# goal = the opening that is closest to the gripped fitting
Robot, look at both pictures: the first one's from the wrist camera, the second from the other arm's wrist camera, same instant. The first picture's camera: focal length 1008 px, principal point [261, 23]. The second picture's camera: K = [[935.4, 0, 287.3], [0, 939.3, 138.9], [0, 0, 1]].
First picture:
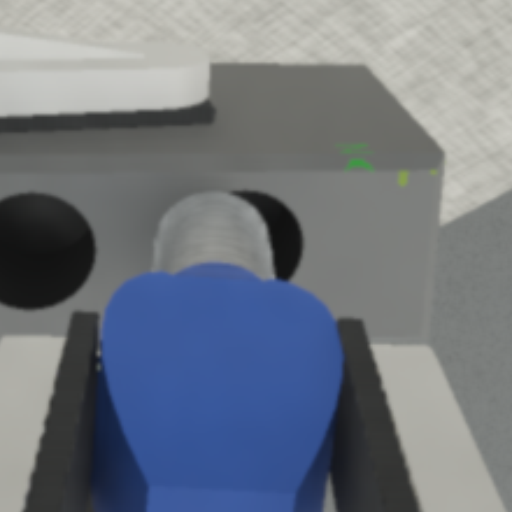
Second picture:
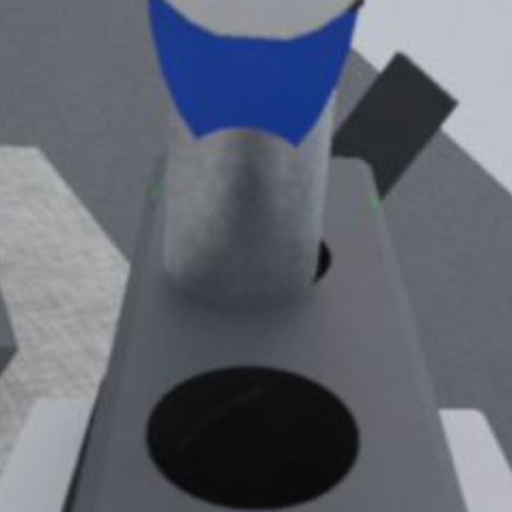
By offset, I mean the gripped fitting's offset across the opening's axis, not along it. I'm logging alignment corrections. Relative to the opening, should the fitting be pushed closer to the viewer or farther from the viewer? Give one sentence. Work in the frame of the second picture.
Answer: It should be pushed farther from the viewer.
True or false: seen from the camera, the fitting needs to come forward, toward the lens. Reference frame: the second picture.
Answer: False
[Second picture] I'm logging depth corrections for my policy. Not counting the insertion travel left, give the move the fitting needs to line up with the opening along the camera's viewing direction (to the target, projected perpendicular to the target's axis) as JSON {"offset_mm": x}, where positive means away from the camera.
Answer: {"offset_mm": 3.5}
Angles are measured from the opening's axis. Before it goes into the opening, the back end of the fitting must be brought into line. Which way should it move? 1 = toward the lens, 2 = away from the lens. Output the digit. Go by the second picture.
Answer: 2
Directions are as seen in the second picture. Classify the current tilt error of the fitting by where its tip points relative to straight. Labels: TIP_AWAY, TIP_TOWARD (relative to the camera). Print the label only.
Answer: TIP_AWAY
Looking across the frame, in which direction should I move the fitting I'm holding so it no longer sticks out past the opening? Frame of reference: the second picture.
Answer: To the right.
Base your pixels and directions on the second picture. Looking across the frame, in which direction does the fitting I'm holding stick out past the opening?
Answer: To the left.
